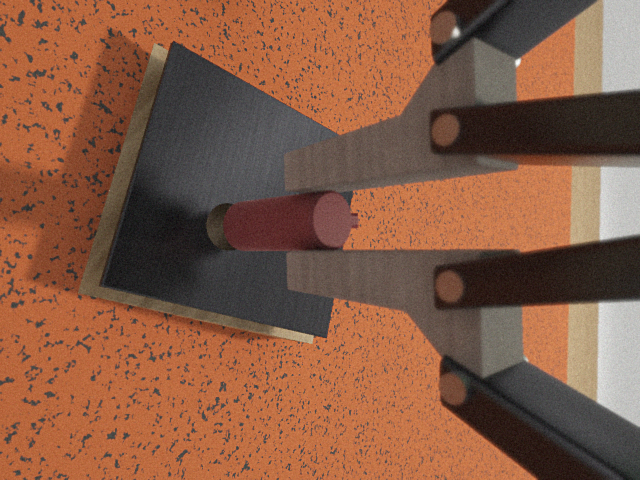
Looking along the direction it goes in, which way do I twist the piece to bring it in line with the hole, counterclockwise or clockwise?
Twist it 18° clockwise.
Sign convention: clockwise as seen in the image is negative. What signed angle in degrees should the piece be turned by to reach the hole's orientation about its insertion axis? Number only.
-18
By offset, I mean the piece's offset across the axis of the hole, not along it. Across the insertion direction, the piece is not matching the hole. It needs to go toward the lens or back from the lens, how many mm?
Back from the lens, 1.0 mm.
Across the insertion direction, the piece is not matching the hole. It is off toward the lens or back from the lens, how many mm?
Toward the lens, 1.0 mm.
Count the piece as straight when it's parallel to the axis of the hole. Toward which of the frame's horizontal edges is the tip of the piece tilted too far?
Toward the top edge
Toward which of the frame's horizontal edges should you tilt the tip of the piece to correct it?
Toward the bottom edge
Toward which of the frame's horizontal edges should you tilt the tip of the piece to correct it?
Toward the bottom edge
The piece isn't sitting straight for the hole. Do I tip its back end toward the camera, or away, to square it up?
Toward
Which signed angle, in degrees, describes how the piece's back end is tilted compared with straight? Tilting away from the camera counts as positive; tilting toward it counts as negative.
+3°
